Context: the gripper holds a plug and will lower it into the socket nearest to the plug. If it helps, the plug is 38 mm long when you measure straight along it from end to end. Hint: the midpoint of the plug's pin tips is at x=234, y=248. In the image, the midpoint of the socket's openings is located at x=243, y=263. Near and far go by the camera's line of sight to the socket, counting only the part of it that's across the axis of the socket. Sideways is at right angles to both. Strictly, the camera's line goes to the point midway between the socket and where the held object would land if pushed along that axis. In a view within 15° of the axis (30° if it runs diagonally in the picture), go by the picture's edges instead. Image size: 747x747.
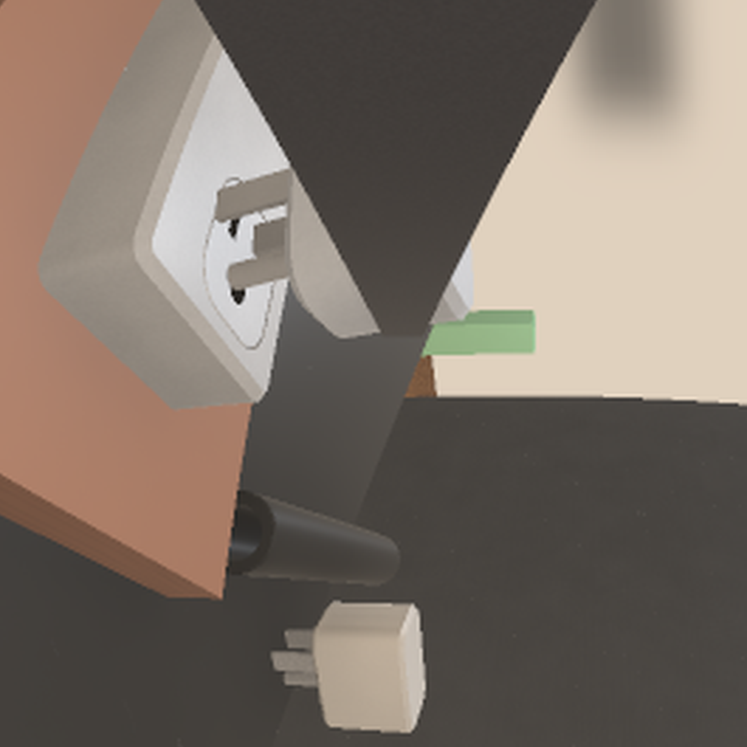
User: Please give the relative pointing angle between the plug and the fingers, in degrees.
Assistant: 72.1°

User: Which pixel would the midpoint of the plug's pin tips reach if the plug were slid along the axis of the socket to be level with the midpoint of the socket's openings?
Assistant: x=222, y=250

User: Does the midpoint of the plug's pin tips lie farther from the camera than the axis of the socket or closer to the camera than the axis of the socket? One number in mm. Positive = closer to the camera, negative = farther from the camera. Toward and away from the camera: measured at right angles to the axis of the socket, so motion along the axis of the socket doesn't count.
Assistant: 8.1

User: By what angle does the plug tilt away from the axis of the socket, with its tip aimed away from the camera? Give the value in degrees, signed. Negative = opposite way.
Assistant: 2.5

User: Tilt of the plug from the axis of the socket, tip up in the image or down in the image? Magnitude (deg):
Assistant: down, 6.1°

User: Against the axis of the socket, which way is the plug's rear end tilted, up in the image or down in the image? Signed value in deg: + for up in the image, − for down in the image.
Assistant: 6.1

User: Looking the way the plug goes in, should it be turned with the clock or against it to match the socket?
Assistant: With it

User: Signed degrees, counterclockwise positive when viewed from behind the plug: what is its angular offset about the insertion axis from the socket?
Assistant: +9.8

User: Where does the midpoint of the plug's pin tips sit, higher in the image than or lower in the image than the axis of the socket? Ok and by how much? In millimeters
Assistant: higher, 2.8 mm

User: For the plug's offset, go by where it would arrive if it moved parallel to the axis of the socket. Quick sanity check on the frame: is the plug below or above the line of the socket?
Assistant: Above
